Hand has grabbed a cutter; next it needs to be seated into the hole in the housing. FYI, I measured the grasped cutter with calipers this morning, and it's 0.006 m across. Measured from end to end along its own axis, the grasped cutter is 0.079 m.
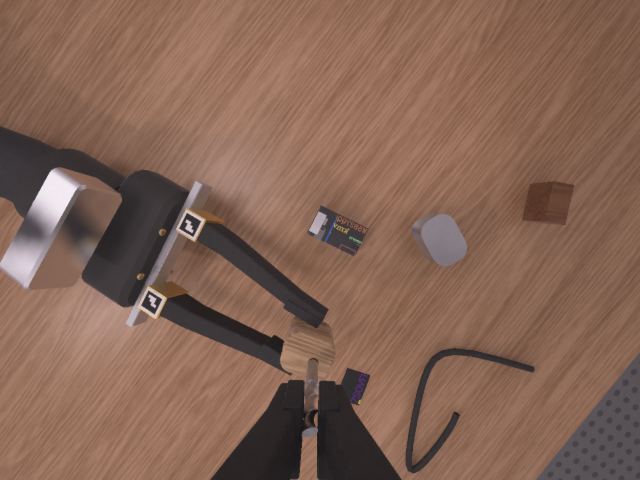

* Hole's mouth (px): (313, 363)
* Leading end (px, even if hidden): (312, 364)
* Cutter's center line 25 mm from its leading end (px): (311, 379)
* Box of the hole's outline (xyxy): [307, 357, 318, 368]
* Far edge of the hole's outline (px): (313, 368)
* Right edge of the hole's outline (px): (318, 363)
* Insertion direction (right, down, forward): [-0.04, -0.09, 1.00]
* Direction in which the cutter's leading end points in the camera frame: [-0.03, 0.07, 1.00]
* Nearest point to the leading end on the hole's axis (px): (313, 368)
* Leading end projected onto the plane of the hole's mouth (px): (312, 359)

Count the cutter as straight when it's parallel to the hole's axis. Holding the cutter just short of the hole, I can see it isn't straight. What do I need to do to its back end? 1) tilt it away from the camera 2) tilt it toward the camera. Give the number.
1

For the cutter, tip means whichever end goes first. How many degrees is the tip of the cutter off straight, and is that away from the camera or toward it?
9°, away from the camera

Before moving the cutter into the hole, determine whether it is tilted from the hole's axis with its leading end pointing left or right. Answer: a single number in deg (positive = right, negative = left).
1

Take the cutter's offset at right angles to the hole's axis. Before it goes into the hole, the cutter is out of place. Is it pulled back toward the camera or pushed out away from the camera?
Pulled back
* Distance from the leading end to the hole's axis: 2.4 mm
